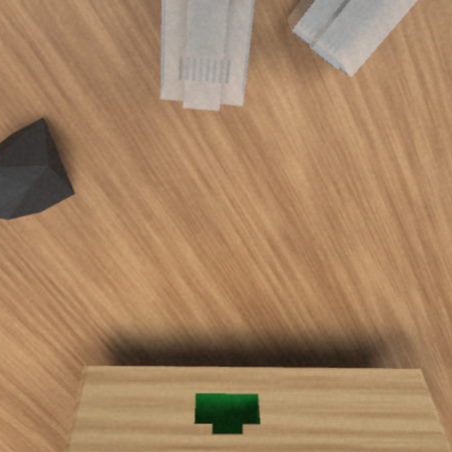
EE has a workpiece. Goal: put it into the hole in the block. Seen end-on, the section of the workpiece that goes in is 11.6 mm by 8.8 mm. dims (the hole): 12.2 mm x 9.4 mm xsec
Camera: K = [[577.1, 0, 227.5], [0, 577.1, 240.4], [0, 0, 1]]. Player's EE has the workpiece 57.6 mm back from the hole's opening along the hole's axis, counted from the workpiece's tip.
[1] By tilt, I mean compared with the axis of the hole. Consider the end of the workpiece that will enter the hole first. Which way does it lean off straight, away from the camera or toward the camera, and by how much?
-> Away from the camera, 3°
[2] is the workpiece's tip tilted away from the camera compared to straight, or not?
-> yes
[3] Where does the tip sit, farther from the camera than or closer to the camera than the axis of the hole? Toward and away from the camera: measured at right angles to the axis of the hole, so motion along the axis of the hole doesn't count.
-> farther
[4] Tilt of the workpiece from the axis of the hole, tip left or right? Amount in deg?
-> left, 3°
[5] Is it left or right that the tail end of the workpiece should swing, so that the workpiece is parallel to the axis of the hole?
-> left
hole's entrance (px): [227, 408]
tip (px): [202, 93]
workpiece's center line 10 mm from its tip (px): [207, 23]
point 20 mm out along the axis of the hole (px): [230, 331]
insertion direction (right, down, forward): [-0.03, 0.82, 0.57]
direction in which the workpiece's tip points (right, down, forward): [-0.09, 0.78, 0.61]
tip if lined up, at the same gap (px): [240, 122]
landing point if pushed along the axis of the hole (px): [200, 369]
